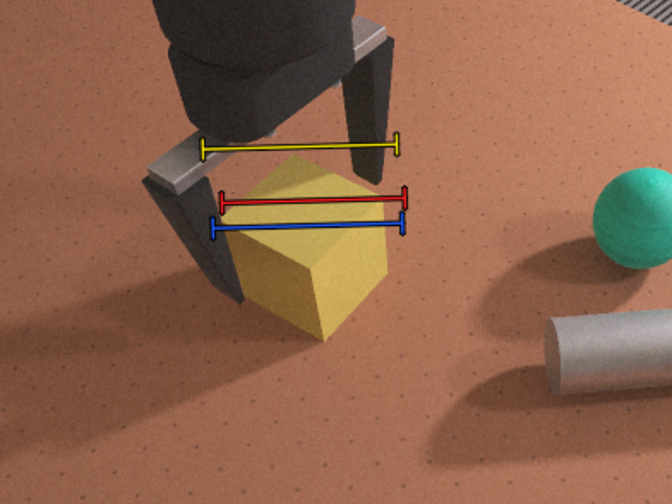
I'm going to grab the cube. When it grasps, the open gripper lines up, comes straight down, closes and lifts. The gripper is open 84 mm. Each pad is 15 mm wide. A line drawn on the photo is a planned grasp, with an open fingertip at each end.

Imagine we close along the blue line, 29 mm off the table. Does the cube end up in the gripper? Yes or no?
Yes
